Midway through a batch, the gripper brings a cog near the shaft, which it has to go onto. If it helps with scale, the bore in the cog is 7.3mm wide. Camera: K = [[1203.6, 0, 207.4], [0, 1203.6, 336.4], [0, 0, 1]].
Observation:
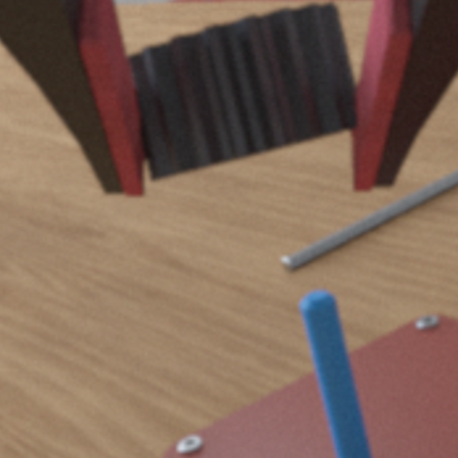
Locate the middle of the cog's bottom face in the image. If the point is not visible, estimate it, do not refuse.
(257, 154)
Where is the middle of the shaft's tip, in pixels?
(316, 295)
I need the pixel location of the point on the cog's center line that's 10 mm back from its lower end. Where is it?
(238, 74)
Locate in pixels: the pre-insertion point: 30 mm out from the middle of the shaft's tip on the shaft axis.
(269, 97)
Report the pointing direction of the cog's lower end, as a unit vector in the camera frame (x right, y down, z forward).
[0.25, 0.96, 0.12]
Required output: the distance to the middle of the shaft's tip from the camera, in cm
17.7 cm
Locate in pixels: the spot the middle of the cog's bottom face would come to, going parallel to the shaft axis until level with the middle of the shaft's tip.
(306, 350)
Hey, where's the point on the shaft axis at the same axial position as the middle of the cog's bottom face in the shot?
(273, 114)
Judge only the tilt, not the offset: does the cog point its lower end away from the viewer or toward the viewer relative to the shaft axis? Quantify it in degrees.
Toward, 16 deg
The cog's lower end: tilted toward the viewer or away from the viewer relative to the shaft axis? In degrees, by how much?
Toward, 16 deg
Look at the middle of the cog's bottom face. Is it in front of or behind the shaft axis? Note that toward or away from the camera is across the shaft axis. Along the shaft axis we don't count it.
In front
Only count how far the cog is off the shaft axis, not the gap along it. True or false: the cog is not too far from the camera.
True
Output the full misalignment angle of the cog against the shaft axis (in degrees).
16 deg
